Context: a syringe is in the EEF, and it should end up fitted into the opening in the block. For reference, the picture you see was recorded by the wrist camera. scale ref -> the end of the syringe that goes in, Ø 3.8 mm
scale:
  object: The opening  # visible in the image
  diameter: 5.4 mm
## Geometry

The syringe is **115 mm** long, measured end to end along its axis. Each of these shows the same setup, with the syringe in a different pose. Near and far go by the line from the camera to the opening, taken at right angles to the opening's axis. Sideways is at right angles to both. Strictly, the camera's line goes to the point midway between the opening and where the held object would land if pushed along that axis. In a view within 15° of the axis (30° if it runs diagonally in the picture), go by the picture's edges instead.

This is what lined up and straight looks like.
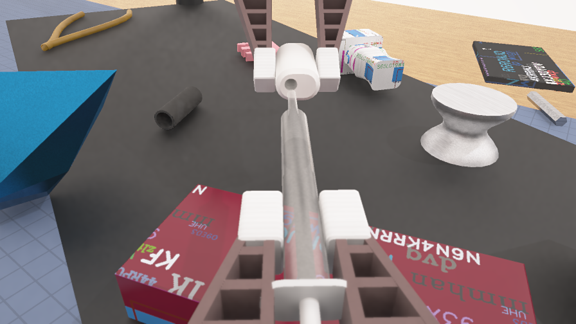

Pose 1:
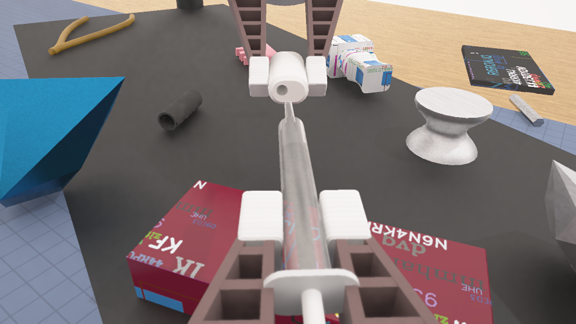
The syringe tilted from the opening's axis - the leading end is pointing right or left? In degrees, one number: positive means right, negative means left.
-1
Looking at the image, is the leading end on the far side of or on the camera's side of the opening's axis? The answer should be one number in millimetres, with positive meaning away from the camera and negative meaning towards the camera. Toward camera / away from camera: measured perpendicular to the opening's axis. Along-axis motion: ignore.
-4.2
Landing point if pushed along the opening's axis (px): (286, 81)

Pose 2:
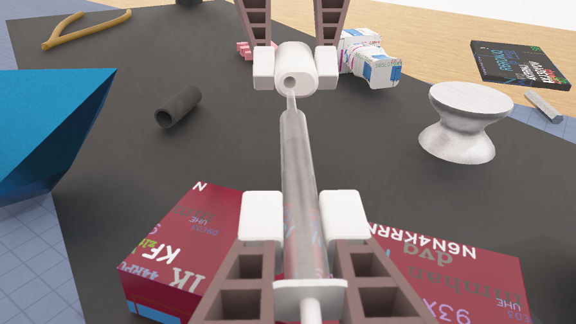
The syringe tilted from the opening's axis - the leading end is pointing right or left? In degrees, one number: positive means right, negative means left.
0
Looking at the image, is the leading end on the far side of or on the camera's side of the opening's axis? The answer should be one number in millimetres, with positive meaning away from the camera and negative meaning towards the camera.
-0.1
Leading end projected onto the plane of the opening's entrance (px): (289, 82)

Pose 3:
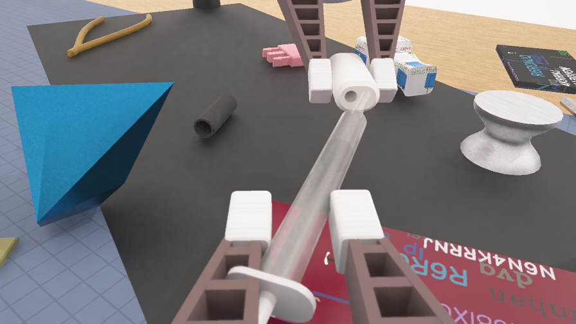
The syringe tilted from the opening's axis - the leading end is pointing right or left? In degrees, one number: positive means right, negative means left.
20
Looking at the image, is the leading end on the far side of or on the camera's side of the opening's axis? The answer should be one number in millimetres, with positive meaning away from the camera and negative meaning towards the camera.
-2.9
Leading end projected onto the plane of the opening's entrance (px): (361, 84)
